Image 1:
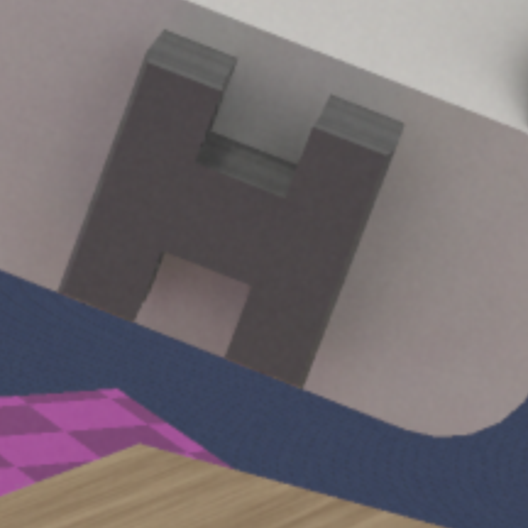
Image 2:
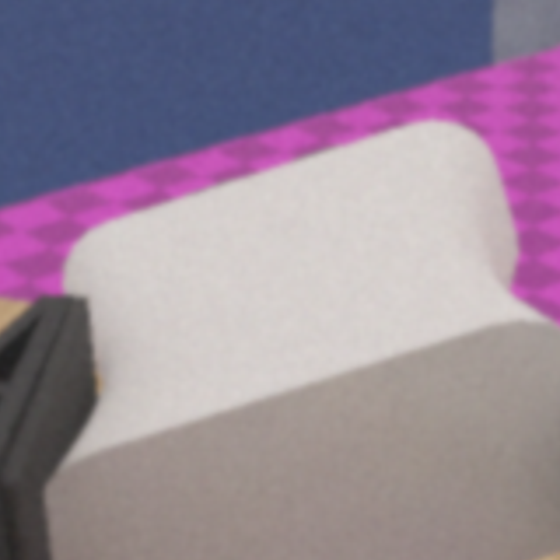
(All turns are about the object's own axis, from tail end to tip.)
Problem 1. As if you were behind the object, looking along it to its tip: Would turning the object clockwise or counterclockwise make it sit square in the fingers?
Clockwise
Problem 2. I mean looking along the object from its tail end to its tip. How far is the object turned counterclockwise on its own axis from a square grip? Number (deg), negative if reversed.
16.0
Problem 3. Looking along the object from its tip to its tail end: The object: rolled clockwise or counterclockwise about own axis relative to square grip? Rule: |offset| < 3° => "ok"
Clockwise
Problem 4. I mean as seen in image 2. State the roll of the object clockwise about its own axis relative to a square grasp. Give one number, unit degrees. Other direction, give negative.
-16.0
